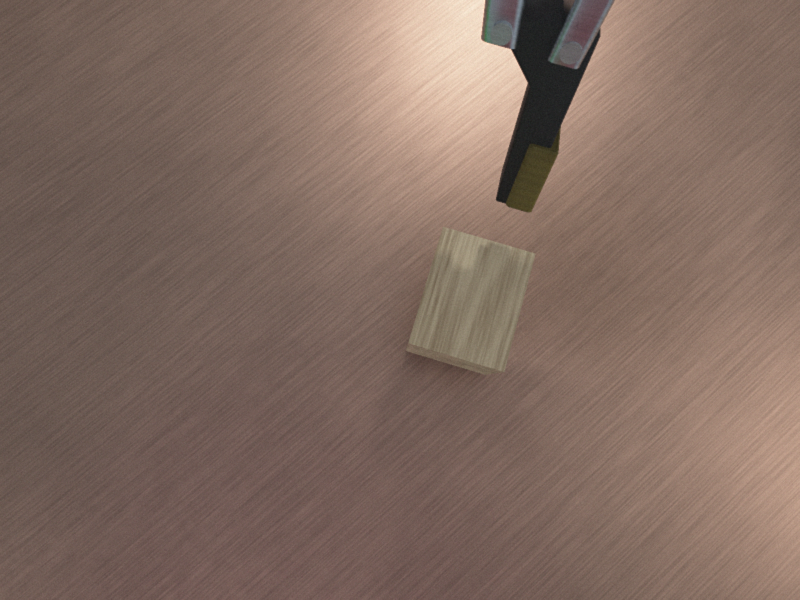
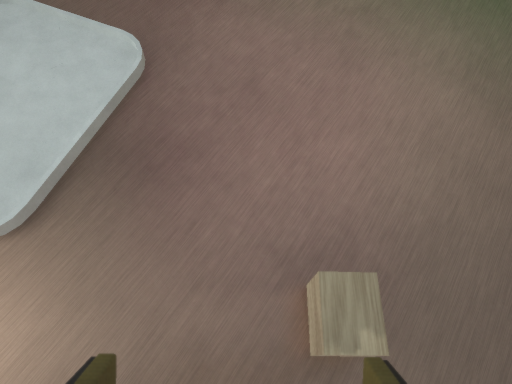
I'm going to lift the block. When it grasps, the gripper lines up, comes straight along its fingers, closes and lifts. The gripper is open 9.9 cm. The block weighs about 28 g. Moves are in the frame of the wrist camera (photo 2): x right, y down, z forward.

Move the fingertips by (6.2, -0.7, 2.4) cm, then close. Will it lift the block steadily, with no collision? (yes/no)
no

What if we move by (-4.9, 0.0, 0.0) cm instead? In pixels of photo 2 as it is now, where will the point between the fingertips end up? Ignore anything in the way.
(120, 376)

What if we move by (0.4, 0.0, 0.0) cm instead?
(250, 376)

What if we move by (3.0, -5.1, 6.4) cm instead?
(295, 231)
